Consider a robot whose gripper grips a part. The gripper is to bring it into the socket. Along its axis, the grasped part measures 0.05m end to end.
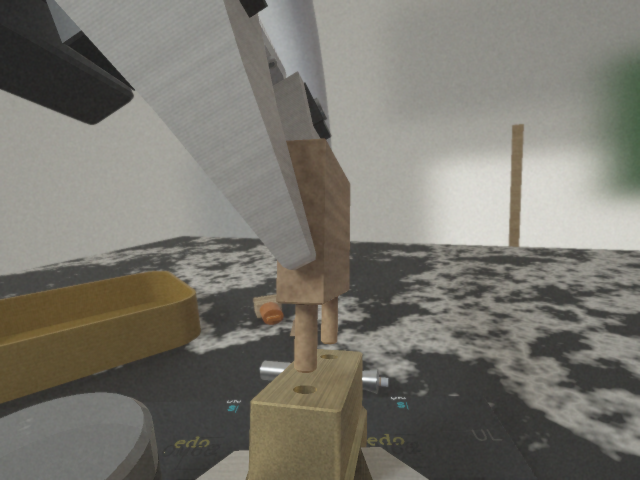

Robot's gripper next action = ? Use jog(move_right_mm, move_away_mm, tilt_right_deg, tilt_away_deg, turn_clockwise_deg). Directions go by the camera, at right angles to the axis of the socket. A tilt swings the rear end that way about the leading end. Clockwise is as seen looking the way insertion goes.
jog(0.0, 0.0, 0, 0, 0)
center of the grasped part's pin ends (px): (319, 354)
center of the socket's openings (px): (318, 370)
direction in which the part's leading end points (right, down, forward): [-0.02, 1.00, -0.07]
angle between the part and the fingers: 26.4 degrees
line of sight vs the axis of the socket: 73.6 degrees
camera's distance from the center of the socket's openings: 9.8 cm
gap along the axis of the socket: 4.2 mm
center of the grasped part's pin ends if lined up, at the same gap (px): (319, 354)
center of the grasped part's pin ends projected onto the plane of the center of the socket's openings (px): (318, 370)
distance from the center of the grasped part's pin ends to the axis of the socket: 0.0 mm
